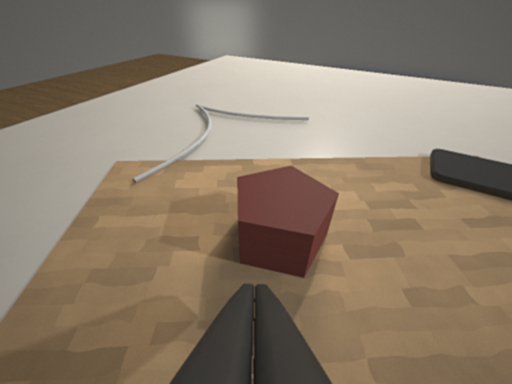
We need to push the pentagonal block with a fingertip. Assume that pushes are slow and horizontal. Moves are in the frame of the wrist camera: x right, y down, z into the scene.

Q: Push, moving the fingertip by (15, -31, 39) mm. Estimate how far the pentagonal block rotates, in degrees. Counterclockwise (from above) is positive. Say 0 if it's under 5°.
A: 0

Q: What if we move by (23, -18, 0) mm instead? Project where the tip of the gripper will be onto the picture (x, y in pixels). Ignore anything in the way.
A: (299, 262)

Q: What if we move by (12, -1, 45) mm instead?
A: (272, 268)

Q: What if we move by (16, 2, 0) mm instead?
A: (285, 301)

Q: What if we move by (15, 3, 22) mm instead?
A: (279, 286)

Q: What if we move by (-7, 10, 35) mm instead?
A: (244, 290)

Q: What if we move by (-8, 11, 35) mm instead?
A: (241, 292)

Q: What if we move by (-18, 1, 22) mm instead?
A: (224, 283)

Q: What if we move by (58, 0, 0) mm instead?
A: (368, 297)
